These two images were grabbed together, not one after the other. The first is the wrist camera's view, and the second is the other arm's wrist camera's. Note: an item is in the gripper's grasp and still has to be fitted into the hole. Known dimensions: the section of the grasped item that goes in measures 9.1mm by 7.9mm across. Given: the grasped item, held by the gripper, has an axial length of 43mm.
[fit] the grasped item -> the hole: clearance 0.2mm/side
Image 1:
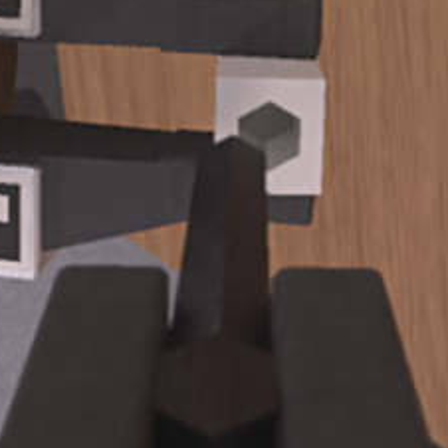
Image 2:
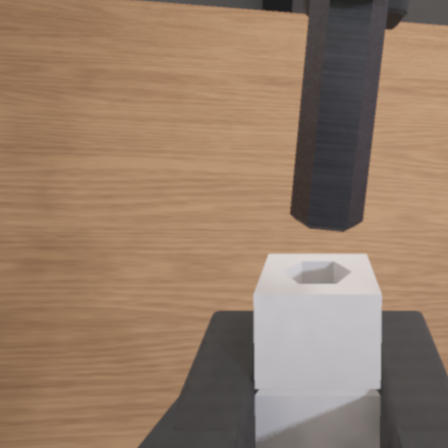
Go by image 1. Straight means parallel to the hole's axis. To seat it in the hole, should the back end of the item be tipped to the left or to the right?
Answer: right

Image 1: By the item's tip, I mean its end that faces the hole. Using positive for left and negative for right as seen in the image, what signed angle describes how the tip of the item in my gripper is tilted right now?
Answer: -2°
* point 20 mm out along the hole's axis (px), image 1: (279, 201)
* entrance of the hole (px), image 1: (269, 136)
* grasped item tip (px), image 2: (325, 222)
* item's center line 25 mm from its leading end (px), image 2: (347, 15)
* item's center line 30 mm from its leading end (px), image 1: (220, 347)
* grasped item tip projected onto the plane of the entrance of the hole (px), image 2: (325, 286)
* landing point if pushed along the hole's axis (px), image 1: (231, 143)

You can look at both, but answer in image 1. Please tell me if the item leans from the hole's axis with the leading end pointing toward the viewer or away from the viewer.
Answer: toward

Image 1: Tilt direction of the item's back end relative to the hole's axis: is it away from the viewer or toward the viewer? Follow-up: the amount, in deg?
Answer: away, 6°
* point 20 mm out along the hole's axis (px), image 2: (317, 127)
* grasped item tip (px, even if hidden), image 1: (232, 167)

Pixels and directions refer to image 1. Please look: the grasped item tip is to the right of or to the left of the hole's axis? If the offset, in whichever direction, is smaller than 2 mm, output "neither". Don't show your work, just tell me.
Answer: left

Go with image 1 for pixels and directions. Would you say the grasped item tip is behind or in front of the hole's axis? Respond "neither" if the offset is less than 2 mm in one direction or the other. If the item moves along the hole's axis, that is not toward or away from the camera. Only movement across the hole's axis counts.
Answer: neither
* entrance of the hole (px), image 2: (317, 271)

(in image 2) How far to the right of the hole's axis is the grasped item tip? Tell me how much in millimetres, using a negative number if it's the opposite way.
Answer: 1.1

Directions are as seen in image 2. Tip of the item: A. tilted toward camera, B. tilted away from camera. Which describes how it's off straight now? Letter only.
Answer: B

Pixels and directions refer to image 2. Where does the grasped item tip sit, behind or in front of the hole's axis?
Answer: in front
